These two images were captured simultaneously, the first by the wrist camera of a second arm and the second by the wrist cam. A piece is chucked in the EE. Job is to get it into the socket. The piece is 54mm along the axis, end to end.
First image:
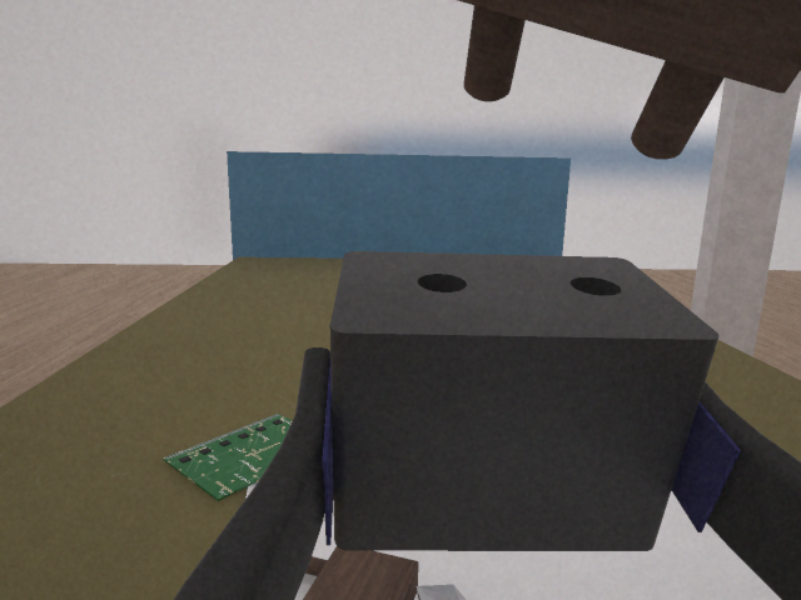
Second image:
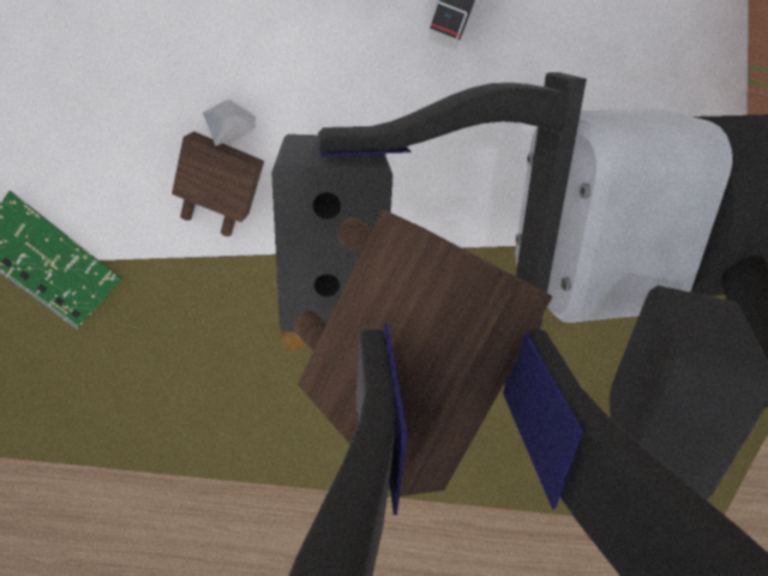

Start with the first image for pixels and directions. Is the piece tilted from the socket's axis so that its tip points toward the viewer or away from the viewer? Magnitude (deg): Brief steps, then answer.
If it were straight, the piece would be seen about 86° from end-on
It's seen about 56° from end-on
Its tail end leans 86 - 56 = 30° toward the viewer, so its tip points away from the viewer
So: 30° away
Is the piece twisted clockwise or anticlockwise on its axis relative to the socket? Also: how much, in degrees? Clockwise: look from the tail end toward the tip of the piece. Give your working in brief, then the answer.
Across its tip, its midline runs from (465, 83) to (679, 153)
Matched to the socket, that would run from (456, 115) to (676, 117)
So it's rolled about 29° clockwise
So: 29° clockwise
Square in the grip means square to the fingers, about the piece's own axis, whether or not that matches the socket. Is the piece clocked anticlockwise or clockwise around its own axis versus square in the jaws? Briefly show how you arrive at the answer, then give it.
Across its tip, its midline runs from (465, 83) to (679, 153)
Square in the fingers, that would run from (456, 114) to (677, 118)
So it's rolled about 29° clockwise
So: clockwise
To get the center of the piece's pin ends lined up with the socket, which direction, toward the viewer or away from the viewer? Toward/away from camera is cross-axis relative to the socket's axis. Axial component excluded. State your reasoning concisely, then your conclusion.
The first image: tip at (567, 116), socket at (519, 284)
The second image: tip at (325, 277), socket at (326, 247)
Let g be the gap along the axis, d the offset away from the first image's camera, and s the offset to the right in the first image
s ≈ 3.7 mm
In the first image it looks 26.2 mm out along the axis: 0.93 g + 0.36 d - 0.01 s = 26.2
In the second image it looks -0.2 mm across the axis (right is positive): -0.96 d + 0.28 s = -0.2
Solving: g = 27.7 mm, d = 1.3 mm
So: toward
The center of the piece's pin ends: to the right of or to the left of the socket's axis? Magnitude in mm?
3.7 mm right
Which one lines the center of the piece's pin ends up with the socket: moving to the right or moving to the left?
left
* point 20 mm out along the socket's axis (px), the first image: (535, 166)
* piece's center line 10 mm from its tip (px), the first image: (587, 54)
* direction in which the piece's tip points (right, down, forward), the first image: [-0.02, 0.57, 0.82]
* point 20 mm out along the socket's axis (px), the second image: (326, 277)
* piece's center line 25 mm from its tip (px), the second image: (383, 322)
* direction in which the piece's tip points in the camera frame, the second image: [-0.60, -0.42, 0.68]
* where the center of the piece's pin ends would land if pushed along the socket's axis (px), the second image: (326, 235)
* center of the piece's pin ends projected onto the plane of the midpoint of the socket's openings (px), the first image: (541, 284)
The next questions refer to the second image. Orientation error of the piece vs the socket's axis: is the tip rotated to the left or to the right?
left
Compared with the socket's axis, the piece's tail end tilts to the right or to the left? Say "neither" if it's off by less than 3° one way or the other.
right
